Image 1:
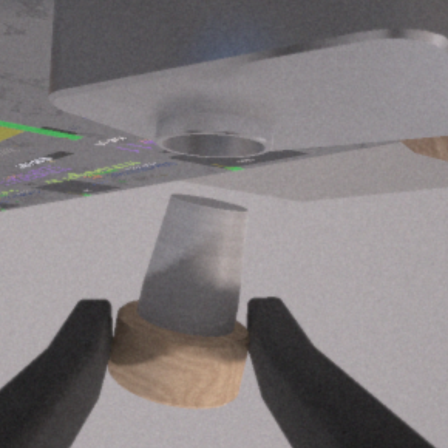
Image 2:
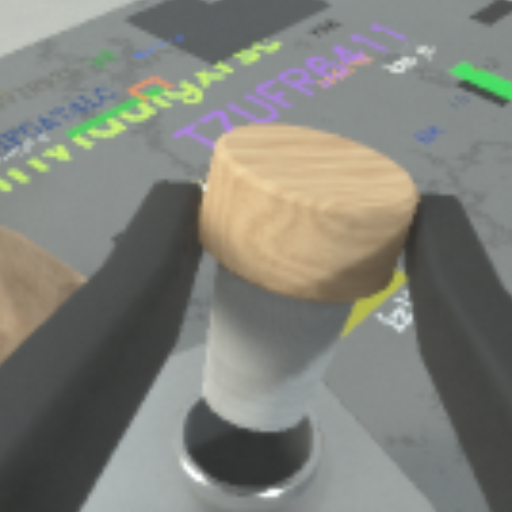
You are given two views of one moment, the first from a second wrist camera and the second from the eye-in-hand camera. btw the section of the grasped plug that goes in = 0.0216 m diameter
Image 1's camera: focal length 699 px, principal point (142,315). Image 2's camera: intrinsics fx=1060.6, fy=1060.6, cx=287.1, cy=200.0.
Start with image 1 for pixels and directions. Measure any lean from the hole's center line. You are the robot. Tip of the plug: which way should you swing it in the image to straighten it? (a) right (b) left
b
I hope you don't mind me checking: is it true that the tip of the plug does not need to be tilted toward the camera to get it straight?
Yes
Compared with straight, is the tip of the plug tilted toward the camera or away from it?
The tip is tilted 14.0° toward the camera.
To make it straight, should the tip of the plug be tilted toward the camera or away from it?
The tip should be tilted 14.0° away from the camera.
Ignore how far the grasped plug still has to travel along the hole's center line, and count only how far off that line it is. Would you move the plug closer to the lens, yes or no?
No
